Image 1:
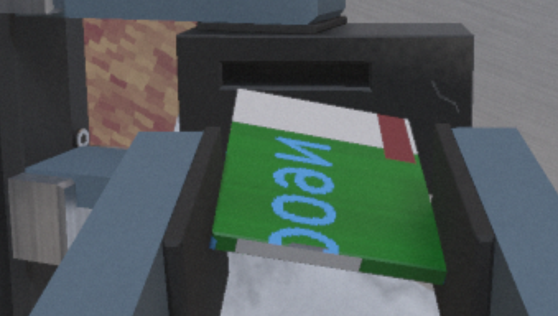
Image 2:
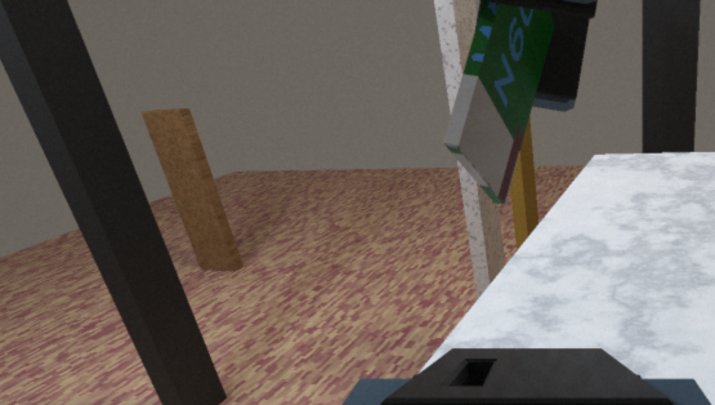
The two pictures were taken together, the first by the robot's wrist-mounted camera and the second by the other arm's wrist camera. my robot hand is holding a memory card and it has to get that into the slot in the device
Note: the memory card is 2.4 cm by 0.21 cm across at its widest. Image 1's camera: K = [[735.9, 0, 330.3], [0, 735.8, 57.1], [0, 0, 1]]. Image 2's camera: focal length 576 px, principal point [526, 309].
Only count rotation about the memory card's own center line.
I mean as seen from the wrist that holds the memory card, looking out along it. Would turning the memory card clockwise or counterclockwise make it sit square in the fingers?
counterclockwise

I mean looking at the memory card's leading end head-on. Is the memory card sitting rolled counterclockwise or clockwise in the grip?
counterclockwise

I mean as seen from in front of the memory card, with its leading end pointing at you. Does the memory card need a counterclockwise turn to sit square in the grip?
no
